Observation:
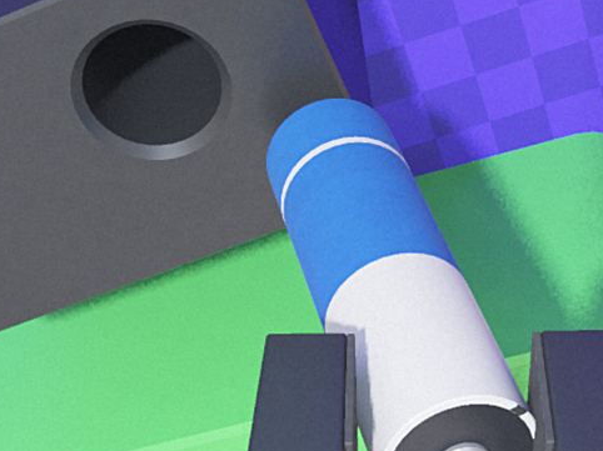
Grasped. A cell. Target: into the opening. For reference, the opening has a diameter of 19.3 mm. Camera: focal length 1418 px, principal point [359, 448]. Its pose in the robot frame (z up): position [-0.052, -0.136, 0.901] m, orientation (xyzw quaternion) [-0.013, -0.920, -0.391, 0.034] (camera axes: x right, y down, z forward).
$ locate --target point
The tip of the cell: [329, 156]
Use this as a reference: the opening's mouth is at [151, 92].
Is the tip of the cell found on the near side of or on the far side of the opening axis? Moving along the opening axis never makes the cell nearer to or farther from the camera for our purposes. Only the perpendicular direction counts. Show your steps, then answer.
Tip at [329, 156], opening at [151, 92]
Gap along the axis ≈ 4.8 mm
Pushed straight in, it lands at [328, 136]
Its miss has a component of 46.0 px to the far side
Scale that way ≈ 6.14 px/mm
Offset = 46.0 / 6.14 = 7.5 mm
So: far side
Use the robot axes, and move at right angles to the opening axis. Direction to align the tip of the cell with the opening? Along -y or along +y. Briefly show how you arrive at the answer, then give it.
Move right ≈ -24.5 mm, along [-1.00, 0.03, 0.00]
Move to the far side ≈ -7.5 mm, along [0.03, 1.00, 0.00]
y: -24.5 × 0.03 + -7.5 × 1.0 = -8.2 mm
So: -y
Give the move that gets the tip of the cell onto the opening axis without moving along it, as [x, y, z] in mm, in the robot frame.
[24.2, -8.3, 0.0]
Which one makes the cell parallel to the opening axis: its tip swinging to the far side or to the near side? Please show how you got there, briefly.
Tip at [329, 156]
50 mm back along its center line: [424, 376]
If it were straight, that would be at [355, 403]
The difference has a component of 20.3 px to the near side
At about 6.25 px/mm, that's 20.3 / 6.25 = 3.2 mm
Its rear end leans asin(3.2 / 50) = 4° that way, so its tip points to the far side
So: near side
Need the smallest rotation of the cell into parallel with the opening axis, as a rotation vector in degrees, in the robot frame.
[-3, 9, 0]
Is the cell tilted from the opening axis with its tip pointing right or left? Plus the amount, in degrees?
left, 9°
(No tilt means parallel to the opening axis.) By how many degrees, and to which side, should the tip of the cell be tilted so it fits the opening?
9° to the right
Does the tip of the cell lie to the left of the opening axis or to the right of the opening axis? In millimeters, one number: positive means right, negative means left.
24.5
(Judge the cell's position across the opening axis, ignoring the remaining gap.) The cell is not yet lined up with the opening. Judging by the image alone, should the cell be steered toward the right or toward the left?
Toward the left
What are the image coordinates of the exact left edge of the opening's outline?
[81, 93]
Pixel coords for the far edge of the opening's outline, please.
[156, 151]
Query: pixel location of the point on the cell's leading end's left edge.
[266, 162]
